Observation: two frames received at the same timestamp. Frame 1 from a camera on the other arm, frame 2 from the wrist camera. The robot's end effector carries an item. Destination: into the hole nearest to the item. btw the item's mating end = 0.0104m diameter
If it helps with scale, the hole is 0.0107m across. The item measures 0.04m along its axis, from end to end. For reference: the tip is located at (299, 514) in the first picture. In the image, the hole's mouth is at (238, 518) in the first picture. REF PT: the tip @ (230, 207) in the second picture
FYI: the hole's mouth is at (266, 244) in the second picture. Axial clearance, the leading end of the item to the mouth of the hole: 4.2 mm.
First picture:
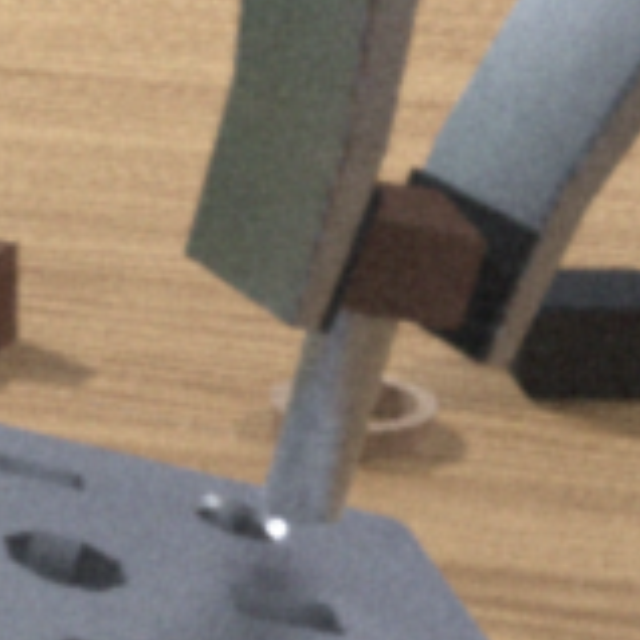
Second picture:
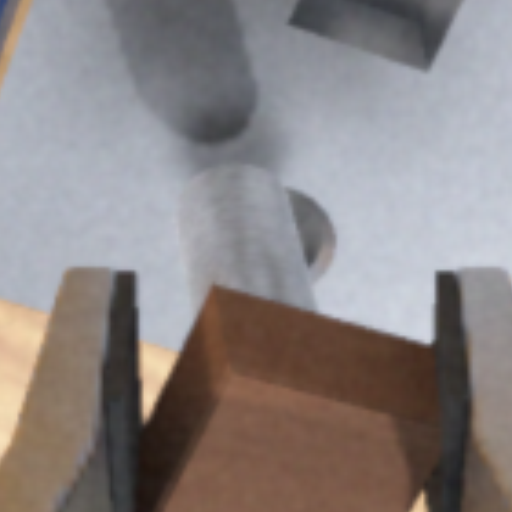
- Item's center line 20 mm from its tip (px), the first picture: (341, 363)
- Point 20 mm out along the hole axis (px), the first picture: (291, 371)
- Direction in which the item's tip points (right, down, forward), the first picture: [-0.21, 0.85, 0.48]
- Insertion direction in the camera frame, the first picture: [-0.30, 0.86, 0.42]
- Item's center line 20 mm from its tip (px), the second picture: (260, 338)
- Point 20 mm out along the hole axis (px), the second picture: (272, 374)
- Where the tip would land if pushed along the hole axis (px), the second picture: (230, 181)
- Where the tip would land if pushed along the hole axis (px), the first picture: (288, 544)
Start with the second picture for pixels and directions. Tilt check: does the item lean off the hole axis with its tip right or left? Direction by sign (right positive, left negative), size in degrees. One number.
-6
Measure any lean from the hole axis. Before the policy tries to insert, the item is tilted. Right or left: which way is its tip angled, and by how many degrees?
Left, 6 degrees
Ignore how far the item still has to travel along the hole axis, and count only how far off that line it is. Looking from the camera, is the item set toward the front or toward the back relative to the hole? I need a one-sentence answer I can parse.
It is set toward the front.
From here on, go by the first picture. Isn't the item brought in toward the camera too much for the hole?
Yes
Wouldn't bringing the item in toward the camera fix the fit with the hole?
No
